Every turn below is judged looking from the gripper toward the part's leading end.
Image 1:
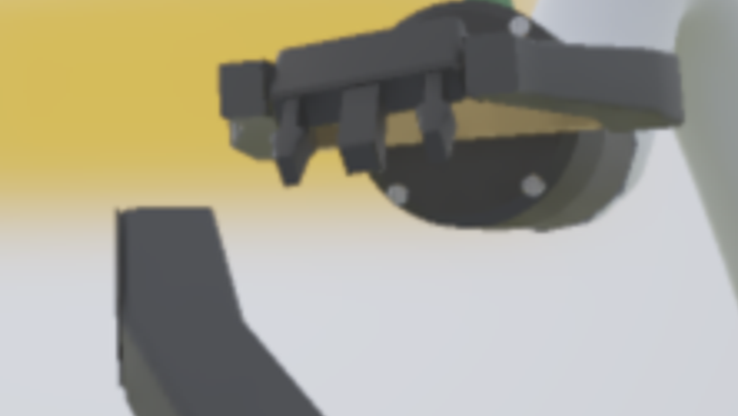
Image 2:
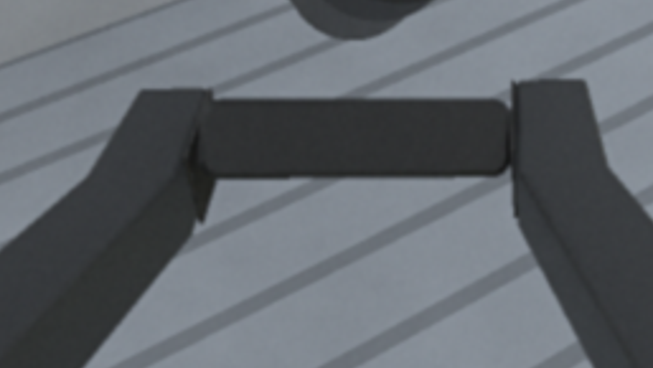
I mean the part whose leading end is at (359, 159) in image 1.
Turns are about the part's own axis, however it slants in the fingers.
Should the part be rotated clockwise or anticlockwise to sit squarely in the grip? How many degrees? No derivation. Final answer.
Anticlockwise, 1.1 deg
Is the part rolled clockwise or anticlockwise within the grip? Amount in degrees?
Clockwise, 1.1 deg
